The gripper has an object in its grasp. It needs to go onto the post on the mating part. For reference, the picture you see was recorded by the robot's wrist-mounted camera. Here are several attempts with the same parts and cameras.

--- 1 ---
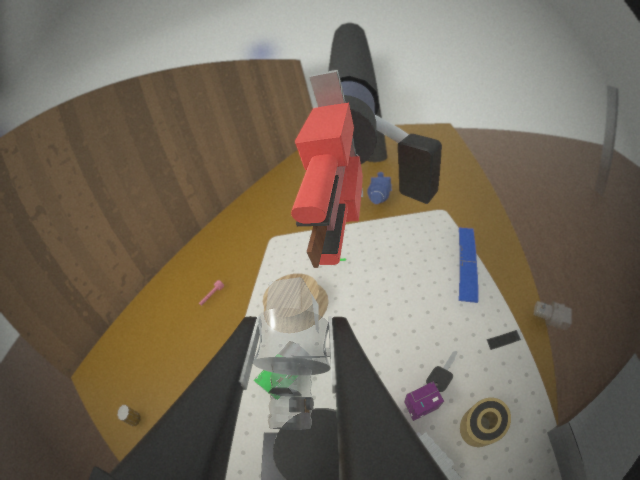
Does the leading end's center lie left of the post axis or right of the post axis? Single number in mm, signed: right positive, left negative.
-3.7
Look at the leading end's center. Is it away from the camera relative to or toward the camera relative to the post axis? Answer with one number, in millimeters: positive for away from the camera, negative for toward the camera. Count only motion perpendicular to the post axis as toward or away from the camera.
-5.9
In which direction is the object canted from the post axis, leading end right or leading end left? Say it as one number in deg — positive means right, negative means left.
-11
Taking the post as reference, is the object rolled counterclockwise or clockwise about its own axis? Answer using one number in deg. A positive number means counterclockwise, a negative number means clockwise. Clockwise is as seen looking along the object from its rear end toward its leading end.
1
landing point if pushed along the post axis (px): (306, 251)

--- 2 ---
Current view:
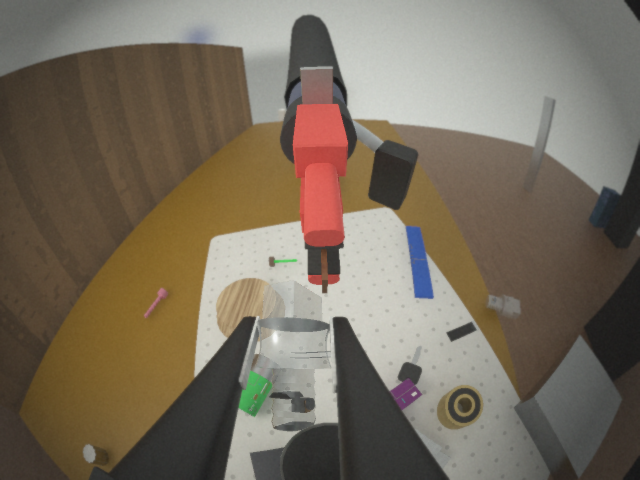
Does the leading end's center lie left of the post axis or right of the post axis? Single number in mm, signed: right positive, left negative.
-12.8
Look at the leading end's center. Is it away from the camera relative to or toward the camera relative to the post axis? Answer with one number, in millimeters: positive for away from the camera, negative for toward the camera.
-4.8
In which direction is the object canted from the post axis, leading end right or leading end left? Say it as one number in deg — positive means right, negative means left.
-1
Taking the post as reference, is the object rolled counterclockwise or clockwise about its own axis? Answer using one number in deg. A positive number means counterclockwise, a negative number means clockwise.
25
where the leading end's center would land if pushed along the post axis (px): (295, 282)

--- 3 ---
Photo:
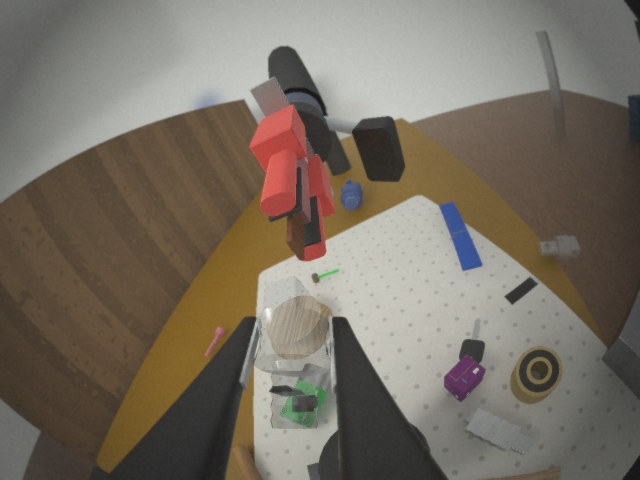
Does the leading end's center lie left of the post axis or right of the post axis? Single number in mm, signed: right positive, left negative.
-1.0
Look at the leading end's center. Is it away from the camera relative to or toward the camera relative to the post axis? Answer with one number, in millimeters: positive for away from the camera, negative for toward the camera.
7.2
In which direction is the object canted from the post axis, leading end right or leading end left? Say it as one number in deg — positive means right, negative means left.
0
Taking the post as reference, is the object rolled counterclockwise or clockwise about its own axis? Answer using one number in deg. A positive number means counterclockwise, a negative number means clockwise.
-1
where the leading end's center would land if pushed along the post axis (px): (293, 261)

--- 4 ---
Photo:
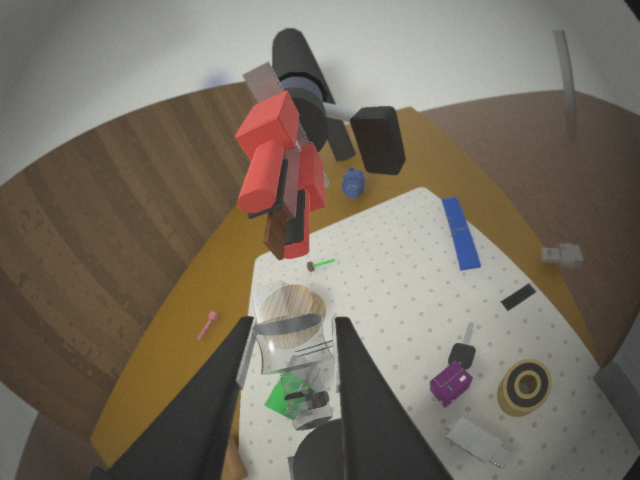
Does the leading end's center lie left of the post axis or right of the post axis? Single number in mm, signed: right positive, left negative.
4.8
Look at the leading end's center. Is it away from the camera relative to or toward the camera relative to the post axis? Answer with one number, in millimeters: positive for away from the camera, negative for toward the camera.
7.3
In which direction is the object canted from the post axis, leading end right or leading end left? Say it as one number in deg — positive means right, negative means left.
-16
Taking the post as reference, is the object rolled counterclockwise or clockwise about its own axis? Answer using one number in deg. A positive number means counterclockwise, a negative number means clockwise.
1
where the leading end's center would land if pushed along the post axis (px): (283, 262)
